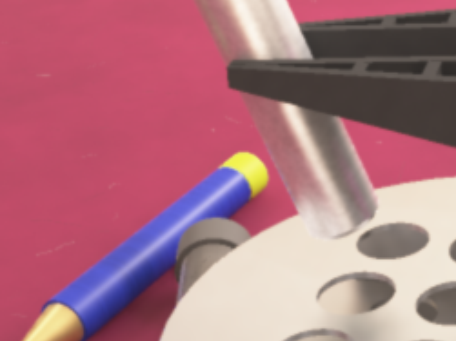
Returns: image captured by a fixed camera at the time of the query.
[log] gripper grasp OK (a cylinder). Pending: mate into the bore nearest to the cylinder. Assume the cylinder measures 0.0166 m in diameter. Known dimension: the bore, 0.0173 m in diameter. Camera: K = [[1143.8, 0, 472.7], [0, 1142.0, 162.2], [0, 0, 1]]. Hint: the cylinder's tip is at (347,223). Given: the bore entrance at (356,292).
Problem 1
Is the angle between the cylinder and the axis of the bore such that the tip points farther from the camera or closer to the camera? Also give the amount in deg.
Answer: closer, 5.7°
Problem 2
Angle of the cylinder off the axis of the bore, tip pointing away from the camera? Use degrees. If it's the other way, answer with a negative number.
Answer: -5.7
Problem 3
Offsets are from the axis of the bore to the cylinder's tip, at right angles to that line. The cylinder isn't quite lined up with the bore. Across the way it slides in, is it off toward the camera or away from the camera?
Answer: away
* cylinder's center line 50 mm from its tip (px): (246,14)
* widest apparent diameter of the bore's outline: 80 px
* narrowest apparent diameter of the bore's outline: 42 px
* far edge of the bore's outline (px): (353,272)
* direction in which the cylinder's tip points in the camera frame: [0.36, 0.86, 0.36]
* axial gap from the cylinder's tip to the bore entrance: 1.39 cm
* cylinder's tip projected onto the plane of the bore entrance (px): (355,278)
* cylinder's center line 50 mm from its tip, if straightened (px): (315,2)
